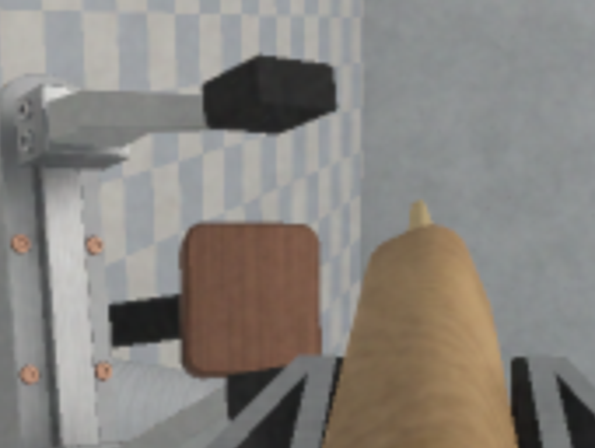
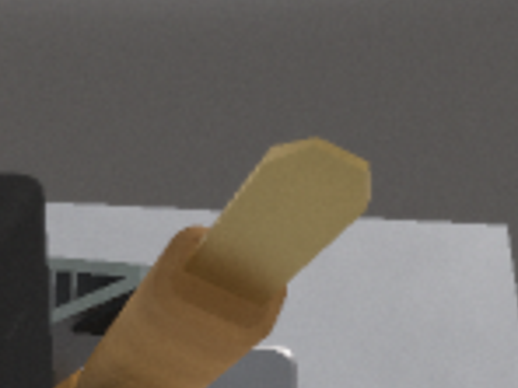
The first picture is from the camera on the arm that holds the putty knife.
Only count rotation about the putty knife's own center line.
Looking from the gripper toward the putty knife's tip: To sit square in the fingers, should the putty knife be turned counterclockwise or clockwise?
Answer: clockwise

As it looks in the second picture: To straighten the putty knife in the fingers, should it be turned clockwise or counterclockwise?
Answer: counterclockwise

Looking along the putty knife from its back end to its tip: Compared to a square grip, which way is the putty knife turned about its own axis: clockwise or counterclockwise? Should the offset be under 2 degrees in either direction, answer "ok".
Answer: counterclockwise
